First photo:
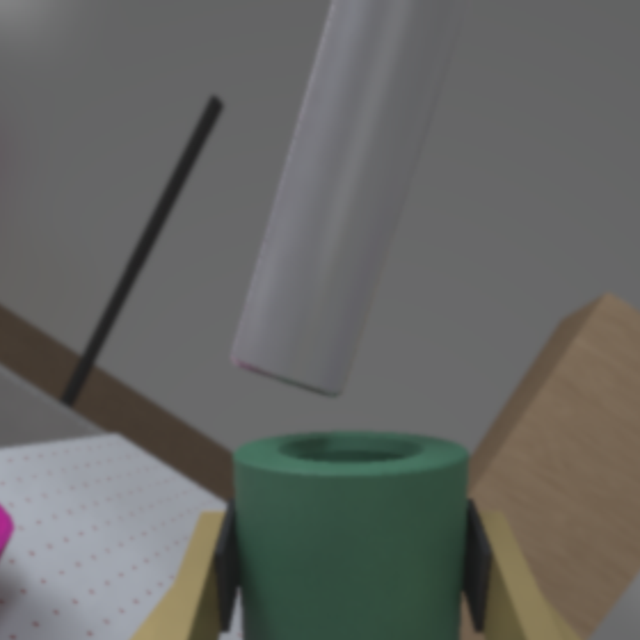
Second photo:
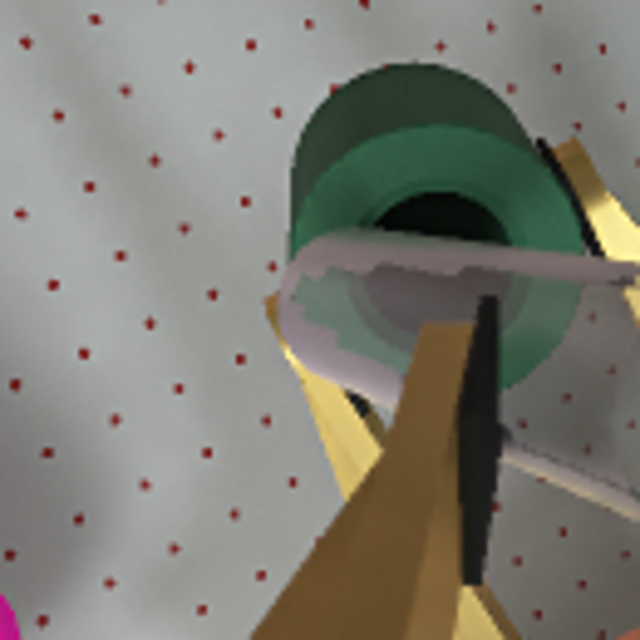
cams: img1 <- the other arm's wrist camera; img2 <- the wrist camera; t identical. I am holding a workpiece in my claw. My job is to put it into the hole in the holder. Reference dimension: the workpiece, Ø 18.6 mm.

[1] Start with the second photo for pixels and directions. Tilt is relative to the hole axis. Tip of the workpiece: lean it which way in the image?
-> Right

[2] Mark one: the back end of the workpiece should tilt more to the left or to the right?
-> left

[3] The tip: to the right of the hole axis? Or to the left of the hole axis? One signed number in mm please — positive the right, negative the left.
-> -11

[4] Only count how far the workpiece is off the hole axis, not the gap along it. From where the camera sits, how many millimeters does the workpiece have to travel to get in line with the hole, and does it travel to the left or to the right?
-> 11 mm, to the right

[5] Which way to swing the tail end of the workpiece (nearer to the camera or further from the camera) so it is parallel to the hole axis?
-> further

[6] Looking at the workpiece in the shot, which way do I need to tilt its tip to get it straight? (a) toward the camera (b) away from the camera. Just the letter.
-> a
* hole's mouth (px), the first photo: [350, 448]
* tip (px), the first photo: [285, 380]
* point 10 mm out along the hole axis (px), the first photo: [350, 384]
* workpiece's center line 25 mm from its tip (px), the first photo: [334, 220]
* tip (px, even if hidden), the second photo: [353, 306]
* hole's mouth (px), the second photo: [439, 270]
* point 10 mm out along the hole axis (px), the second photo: [446, 293]
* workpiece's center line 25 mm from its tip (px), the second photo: [420, 324]
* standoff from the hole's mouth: 10 mm
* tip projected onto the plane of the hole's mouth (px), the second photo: [350, 281]
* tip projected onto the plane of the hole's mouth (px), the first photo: [287, 444]

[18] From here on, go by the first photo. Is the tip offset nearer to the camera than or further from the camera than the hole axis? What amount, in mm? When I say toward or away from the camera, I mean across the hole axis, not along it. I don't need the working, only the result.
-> 4 mm further
